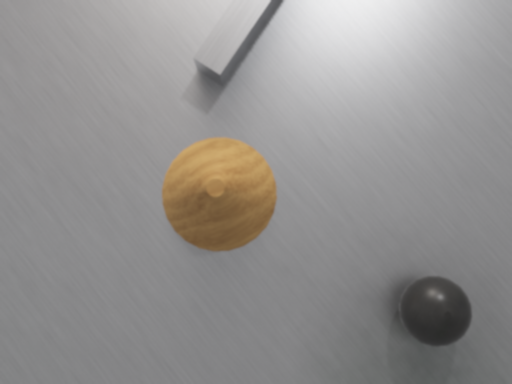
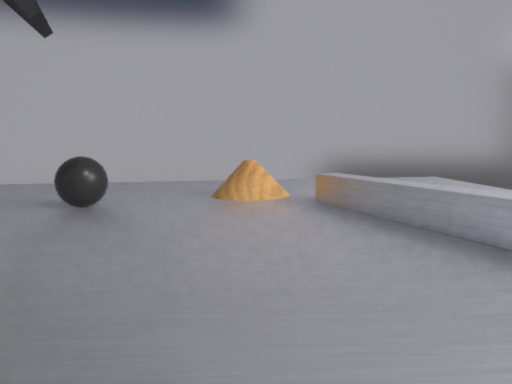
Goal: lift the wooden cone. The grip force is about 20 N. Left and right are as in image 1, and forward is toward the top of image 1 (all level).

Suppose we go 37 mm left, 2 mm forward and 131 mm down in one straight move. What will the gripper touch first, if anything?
The ball
